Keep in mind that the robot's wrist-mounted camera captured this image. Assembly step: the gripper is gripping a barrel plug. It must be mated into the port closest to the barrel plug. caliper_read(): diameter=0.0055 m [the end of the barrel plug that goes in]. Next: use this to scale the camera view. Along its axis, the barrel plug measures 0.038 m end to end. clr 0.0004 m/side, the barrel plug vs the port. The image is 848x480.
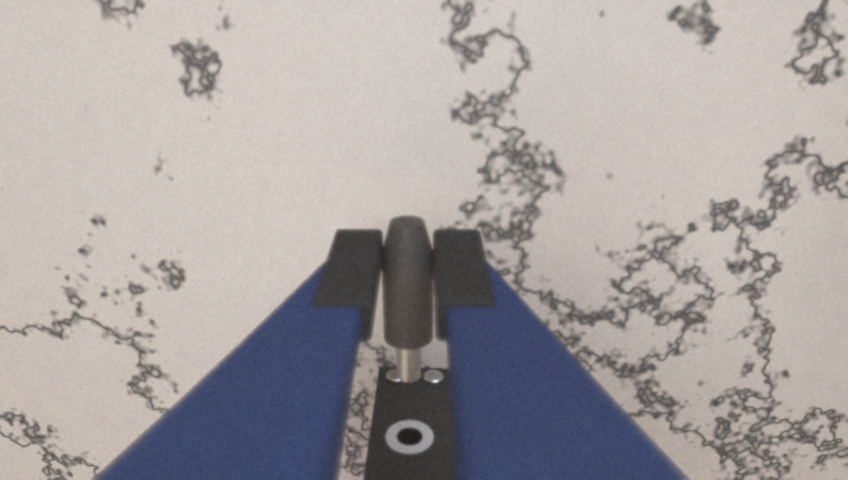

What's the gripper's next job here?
It's lined up and straight, so guide it straight in.
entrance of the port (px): (409, 436)
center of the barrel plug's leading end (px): (409, 377)
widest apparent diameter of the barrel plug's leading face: 17 px
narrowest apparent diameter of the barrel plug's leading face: 10 px
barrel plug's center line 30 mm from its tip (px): (407, 256)
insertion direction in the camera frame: [-0.02, 0.92, 0.40]
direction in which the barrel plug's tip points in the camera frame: [0.00, 0.92, 0.40]
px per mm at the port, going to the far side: 3.0
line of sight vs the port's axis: 48°
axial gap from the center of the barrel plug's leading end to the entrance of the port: 16.8 mm
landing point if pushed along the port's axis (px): (408, 436)
